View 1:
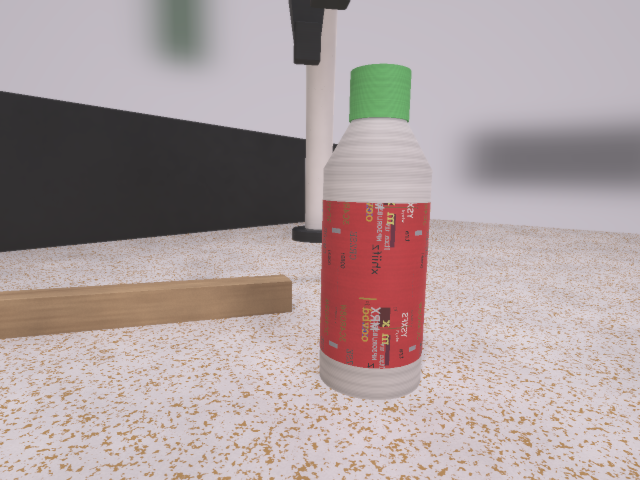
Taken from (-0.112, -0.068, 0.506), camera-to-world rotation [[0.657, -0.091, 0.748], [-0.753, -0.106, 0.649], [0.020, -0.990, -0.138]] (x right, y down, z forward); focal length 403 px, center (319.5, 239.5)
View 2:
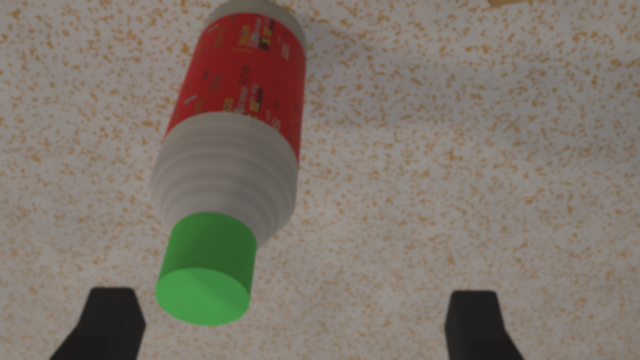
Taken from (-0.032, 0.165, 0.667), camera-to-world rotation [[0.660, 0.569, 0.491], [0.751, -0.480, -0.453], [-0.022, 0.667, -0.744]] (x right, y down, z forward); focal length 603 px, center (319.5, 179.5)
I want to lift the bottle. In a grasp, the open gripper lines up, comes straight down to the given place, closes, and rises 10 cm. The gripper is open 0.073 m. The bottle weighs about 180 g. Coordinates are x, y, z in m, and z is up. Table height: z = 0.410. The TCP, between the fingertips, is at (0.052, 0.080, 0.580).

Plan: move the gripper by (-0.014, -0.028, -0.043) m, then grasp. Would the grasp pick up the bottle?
No

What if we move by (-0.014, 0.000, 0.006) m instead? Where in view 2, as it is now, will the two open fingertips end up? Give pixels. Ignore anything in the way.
(85, 301) and (416, 304)

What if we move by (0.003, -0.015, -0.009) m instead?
(123, 307) and (399, 310)

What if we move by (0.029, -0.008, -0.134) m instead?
(258, 91) and (427, 91)

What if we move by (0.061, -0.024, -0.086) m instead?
(274, 226) and (452, 227)

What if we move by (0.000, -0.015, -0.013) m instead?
(118, 287) and (391, 289)

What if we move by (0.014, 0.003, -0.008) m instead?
(201, 300) and (484, 303)

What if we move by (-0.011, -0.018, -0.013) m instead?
(76, 272) and (356, 274)
